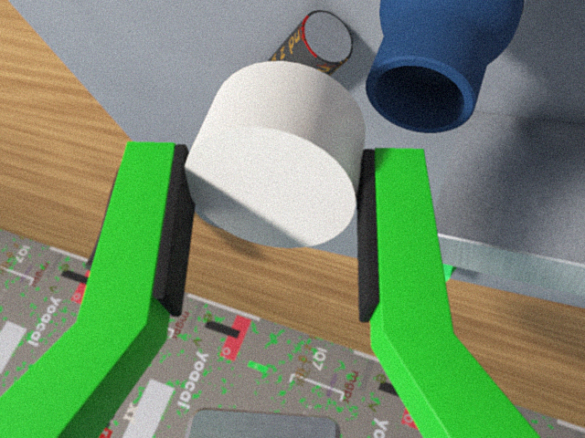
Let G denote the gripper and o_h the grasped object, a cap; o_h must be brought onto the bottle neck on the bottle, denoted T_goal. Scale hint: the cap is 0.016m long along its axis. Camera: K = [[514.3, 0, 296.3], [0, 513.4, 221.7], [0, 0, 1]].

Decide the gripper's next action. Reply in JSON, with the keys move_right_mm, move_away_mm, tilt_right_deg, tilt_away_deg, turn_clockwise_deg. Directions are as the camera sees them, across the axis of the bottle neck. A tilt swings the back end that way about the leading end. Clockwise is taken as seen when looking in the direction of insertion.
{"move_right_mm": 20.0, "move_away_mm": 1.2, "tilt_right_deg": -7, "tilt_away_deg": 16, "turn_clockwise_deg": 0}
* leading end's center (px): [288, 128]
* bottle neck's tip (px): [417, 99]
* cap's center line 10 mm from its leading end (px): [277, 167]
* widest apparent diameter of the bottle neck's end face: 107 px
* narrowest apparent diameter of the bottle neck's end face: 71 px
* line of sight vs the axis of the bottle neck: 50.2 deg
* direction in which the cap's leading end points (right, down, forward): [0.18, -0.76, 0.62]
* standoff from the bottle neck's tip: 17.3 mm
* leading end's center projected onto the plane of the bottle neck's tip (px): [321, 57]
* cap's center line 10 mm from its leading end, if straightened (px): [267, 174]
